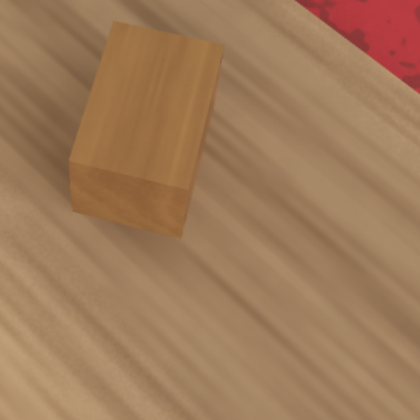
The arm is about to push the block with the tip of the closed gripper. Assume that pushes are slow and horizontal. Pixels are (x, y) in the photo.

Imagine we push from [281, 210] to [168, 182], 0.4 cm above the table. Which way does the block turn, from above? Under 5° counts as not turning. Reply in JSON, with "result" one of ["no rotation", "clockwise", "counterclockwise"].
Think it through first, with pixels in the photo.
In the photo, it goes mostly left.
The center of mass is at [147, 129]. Projected to the push's height, it's at [146, 146].
The push's line passes below the center of mass.
Pushing left, below the center of mass, turns it clockwise.
Answer: {"result": "clockwise"}
